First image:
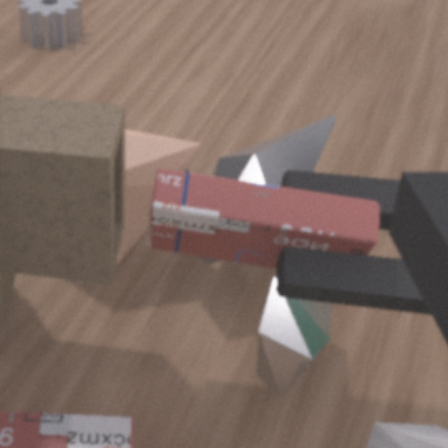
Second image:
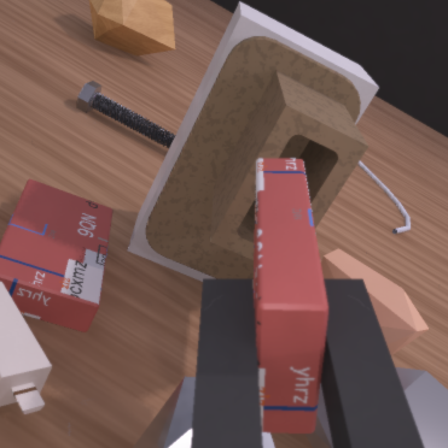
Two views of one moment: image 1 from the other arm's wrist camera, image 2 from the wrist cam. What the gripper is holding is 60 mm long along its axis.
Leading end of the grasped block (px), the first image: (152, 209)
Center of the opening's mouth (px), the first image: (118, 195)
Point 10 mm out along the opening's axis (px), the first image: (151, 199)
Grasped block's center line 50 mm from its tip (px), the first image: (326, 237)
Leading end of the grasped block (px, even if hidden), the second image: (277, 212)
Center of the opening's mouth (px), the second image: (286, 196)
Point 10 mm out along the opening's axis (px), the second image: (289, 211)
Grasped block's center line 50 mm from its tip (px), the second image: (285, 338)
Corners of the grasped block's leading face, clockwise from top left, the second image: (259, 159), (300, 160), (293, 260), (256, 259)
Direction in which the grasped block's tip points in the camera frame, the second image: [0.03, -0.52, 0.85]
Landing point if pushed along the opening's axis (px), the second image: (274, 196)
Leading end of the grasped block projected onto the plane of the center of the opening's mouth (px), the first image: (116, 206)

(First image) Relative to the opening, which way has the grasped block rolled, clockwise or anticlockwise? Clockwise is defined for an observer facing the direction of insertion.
Anticlockwise

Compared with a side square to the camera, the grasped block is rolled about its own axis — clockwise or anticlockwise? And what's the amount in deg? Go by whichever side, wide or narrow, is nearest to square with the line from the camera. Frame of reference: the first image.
Clockwise, 22°

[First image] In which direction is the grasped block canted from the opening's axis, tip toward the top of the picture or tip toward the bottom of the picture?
Up

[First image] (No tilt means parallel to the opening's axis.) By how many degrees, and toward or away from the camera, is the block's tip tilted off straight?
2 degrees, toward the camera.

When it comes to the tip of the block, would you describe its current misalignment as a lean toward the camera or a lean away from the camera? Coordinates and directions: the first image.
Toward

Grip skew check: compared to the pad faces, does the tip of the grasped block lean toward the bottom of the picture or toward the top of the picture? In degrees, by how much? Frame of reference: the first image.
Up, 2°

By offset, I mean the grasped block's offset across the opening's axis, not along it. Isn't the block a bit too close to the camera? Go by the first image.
Yes

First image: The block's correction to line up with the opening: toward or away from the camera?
Away
